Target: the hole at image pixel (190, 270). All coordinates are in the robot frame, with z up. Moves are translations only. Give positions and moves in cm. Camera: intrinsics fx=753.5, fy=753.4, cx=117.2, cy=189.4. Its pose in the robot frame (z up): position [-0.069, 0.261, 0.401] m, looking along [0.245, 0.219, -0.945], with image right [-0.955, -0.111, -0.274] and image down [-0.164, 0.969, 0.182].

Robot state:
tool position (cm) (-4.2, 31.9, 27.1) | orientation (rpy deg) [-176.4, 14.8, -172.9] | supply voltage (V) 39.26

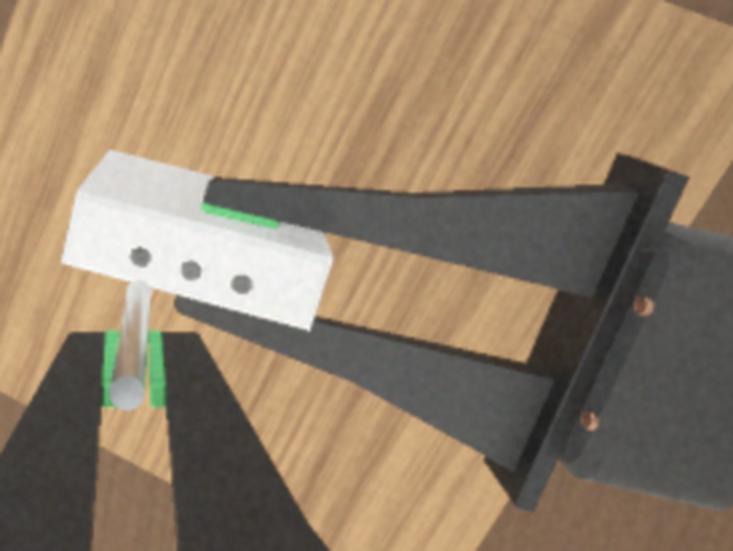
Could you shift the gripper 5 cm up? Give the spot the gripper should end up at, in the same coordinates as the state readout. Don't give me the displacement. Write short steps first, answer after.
Now at (-4.2, 31.9, 27.1)
Move by (0.0, 0.0, 5.0)
x: -4.2 + 0.0 = -4.2
y: 31.9 + 0.0 = 31.9
z: 27.1 + 5.0 = 32.1
So: (-4.2, 31.9, 32.1)
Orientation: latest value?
[-176.4, 14.8, -172.9]
